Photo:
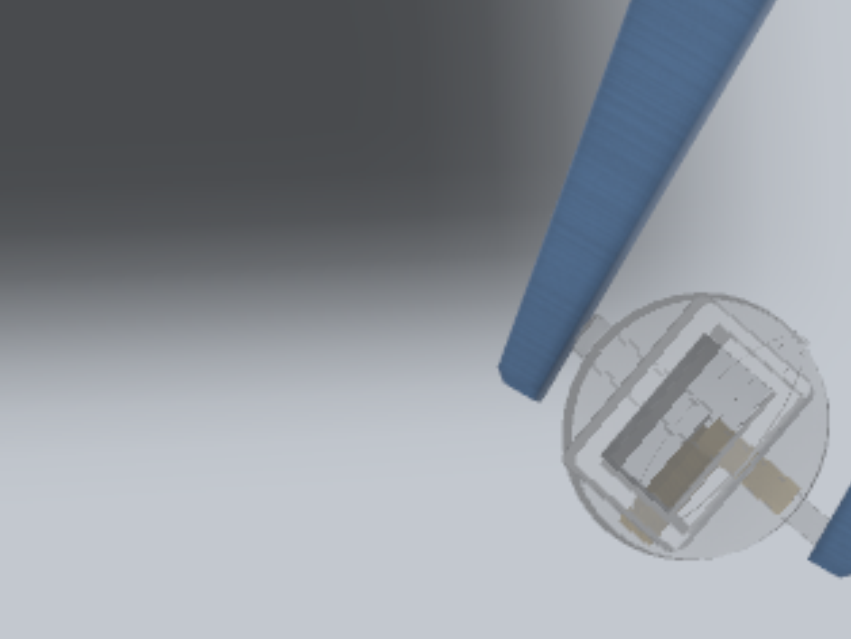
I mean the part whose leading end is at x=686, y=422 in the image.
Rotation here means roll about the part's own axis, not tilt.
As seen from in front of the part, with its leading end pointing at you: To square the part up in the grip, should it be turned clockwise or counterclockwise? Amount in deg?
10.2 deg counterclockwise
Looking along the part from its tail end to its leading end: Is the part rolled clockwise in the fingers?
No
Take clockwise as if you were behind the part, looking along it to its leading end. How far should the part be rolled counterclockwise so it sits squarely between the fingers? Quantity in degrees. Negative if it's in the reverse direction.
-10.2
